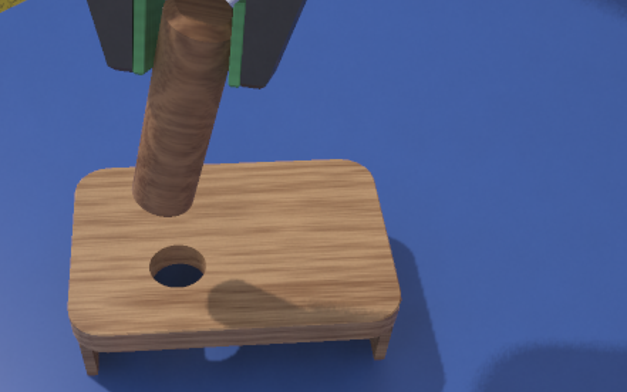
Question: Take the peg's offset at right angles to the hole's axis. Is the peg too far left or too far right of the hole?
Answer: left

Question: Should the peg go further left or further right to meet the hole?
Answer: right

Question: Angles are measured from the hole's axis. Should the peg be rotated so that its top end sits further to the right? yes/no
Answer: no

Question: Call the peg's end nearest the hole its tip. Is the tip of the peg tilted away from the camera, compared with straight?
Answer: Yes

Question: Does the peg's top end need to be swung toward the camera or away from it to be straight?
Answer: The top end needs to be swung away from the camera.

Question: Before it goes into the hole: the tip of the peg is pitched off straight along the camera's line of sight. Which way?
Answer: Away from the lens

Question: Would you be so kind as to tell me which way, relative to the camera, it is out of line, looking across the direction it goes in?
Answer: Away from the camera
